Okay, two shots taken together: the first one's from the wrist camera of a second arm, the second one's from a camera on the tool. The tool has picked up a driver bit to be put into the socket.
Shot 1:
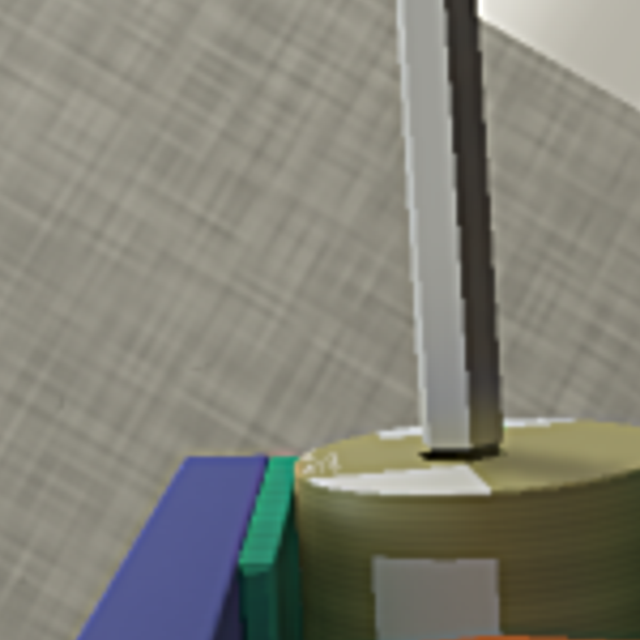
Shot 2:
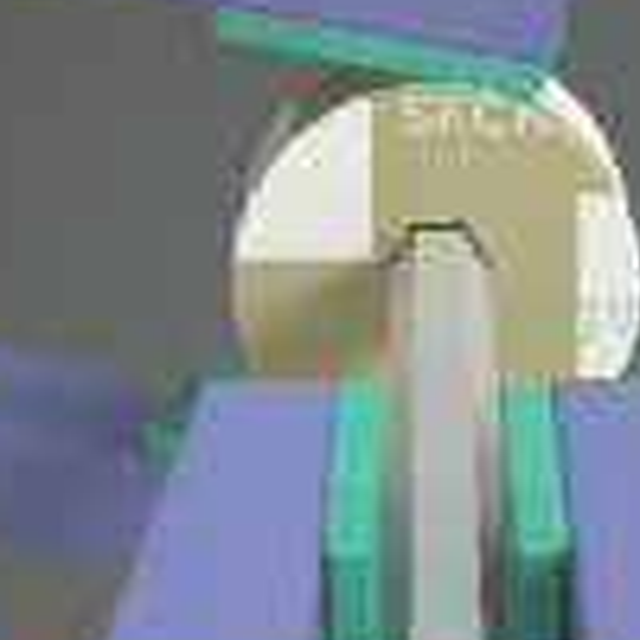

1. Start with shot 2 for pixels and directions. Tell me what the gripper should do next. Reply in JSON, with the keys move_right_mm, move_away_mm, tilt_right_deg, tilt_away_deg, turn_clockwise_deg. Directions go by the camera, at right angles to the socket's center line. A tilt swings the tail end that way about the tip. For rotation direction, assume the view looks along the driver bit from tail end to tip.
{"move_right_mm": 0.0, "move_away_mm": 0.0, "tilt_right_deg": 0, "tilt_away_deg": 0, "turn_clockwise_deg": 0}
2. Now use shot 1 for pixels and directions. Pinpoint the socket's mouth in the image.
[463, 453]
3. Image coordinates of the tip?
[463, 445]
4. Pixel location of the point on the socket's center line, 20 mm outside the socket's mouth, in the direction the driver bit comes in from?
[447, 178]
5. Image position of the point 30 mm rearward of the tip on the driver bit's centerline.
[438, 32]
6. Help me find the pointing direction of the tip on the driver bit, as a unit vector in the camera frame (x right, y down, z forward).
[0.06, 1.00, 0.00]
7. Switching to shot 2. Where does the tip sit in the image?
[439, 268]
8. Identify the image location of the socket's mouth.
[439, 266]
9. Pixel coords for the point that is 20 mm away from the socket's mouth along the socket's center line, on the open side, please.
[441, 356]
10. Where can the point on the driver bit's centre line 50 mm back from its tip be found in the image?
[444, 538]
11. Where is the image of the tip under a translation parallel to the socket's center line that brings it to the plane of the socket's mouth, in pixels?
[439, 266]
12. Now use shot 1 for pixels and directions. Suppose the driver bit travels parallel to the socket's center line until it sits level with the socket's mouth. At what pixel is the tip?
[463, 453]
